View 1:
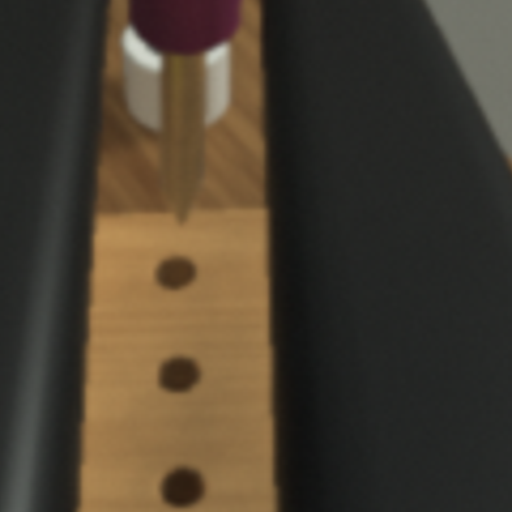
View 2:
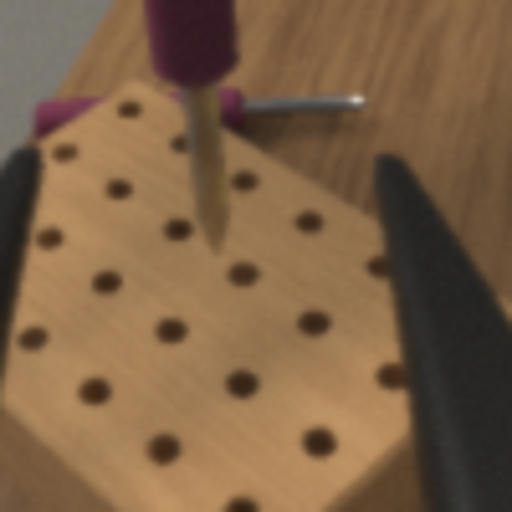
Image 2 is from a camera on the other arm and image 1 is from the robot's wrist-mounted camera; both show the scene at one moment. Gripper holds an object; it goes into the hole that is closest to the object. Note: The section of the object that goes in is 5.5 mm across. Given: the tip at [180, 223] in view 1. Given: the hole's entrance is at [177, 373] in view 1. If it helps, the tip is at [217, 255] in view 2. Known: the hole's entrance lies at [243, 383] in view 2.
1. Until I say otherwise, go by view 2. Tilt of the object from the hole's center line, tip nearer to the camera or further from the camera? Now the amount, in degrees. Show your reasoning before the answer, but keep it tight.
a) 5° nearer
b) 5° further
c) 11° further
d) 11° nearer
Tip at [217, 255]
30 mm back along its center line: [200, 103]
If it were straight, that would be at [195, 113]
The difference has a component of 9.9 px further from the camera
At about 4.21 px/mm, that's 9.9 / 4.21 = 2.4 mm
Its top leans asin(2.4 / 30) = 5° that way, so its tip points nearer to the camera
=> a
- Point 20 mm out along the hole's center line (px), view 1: [171, 285]
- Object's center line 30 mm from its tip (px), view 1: [183, 60]
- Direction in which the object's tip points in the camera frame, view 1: [-0.04, 0.72, 0.69]
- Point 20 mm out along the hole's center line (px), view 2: [232, 312]
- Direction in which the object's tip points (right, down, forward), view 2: [0.06, 0.69, 0.72]
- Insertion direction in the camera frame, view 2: [0.08, 0.63, 0.78]
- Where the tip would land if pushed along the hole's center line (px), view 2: [237, 378]
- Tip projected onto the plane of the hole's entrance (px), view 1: [189, 374]
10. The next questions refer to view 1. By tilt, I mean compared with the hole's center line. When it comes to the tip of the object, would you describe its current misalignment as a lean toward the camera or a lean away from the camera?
Away
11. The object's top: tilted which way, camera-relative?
Toward the camera.
